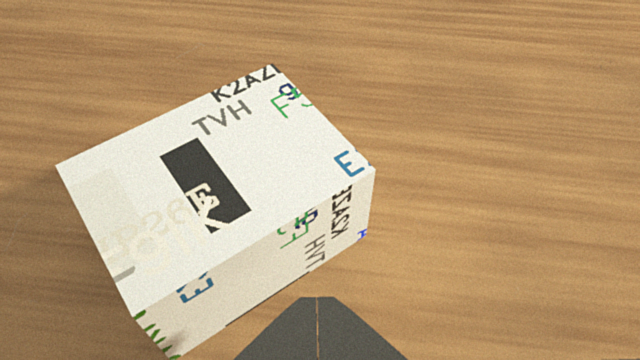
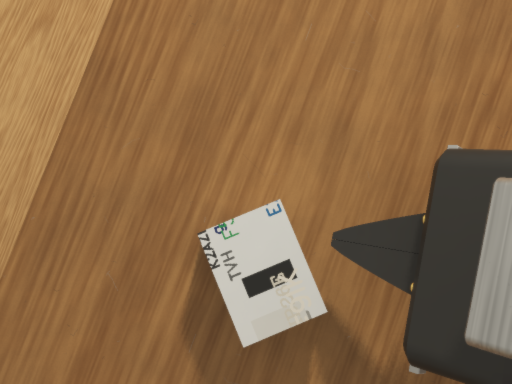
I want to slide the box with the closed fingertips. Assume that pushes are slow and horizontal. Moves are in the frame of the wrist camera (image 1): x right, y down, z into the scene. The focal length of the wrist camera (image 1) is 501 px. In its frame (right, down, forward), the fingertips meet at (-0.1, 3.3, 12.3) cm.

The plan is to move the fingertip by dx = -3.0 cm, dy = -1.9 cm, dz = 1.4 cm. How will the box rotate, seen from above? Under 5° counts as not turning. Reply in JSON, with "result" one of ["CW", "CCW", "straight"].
{"result": "CW"}
